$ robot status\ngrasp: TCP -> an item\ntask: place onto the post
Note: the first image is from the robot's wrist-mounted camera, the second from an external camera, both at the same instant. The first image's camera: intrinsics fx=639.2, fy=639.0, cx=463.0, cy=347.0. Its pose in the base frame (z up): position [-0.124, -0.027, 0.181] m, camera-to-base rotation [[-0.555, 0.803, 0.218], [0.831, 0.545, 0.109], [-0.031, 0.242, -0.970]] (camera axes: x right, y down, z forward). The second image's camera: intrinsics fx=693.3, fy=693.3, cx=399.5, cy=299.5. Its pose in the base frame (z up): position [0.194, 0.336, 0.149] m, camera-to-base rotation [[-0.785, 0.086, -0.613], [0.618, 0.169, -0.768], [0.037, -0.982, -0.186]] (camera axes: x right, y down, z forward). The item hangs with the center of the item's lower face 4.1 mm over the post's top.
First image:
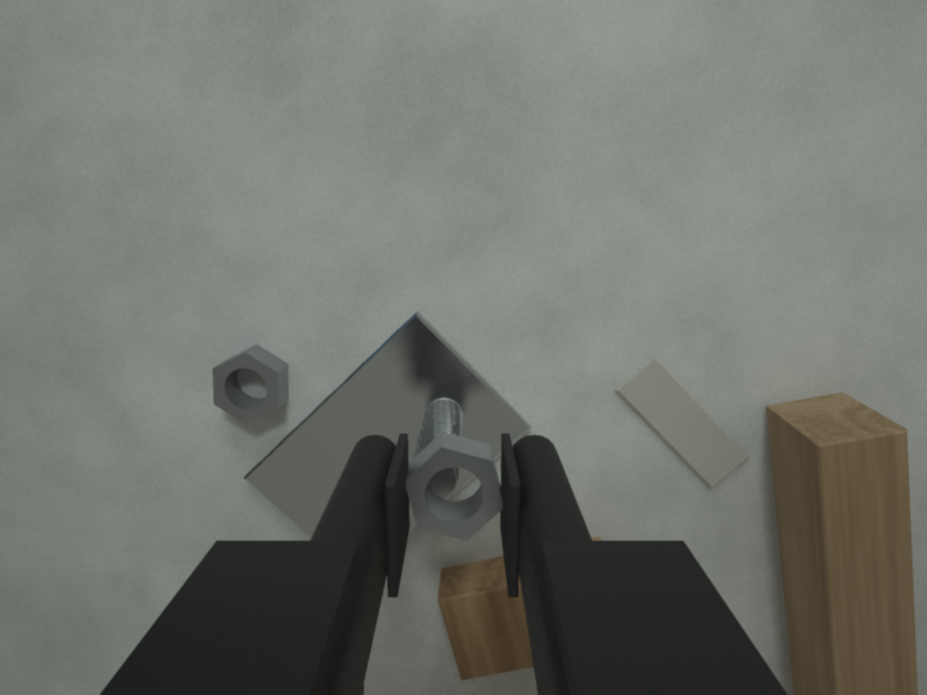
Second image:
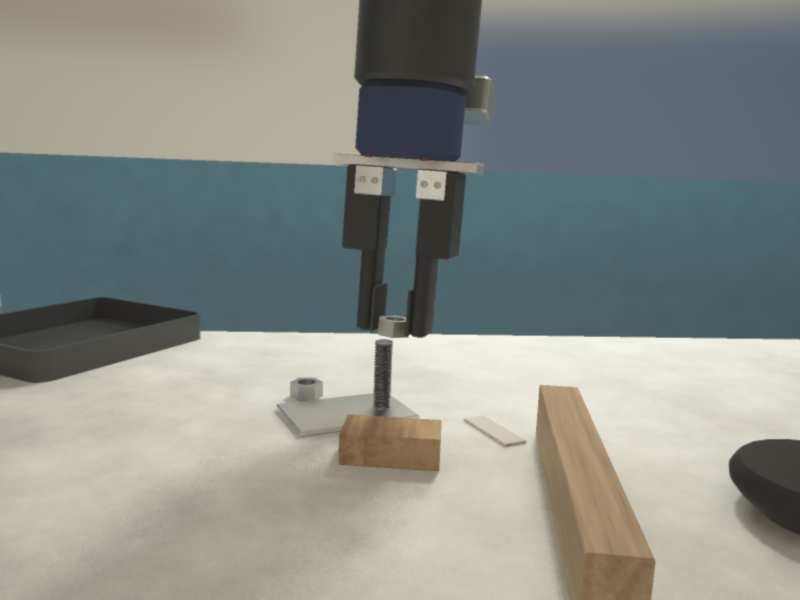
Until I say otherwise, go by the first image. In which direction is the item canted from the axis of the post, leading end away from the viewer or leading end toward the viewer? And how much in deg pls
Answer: Away, 3 degrees
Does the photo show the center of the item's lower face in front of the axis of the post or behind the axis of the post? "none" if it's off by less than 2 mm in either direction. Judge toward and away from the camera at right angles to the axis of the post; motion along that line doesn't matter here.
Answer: In front
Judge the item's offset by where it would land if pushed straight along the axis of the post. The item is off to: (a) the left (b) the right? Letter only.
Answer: b
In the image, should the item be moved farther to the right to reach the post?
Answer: No
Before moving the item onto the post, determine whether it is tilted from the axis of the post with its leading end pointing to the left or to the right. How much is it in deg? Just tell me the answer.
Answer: Left, 1 degree
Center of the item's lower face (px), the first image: (454, 475)
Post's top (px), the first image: (433, 478)
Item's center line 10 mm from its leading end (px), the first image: (454, 494)
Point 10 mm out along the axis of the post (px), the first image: (429, 498)
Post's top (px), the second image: (384, 341)
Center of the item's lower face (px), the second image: (393, 334)
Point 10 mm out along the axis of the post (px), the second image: (384, 325)
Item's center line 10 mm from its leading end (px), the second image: (395, 319)
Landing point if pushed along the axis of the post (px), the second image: (393, 341)
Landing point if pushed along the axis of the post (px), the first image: (455, 468)
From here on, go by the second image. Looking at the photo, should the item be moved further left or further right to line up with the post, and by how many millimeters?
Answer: Further left, 6.0 mm
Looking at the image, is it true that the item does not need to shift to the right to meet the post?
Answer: Yes
